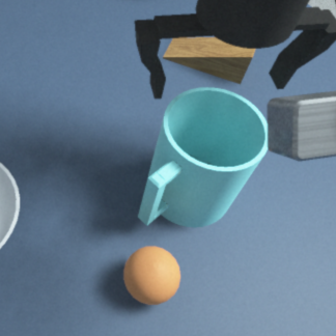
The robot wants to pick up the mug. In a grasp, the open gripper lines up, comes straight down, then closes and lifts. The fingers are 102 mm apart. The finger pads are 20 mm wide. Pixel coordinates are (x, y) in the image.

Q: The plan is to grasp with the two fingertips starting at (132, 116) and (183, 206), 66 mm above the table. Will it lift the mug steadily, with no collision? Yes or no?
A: Yes
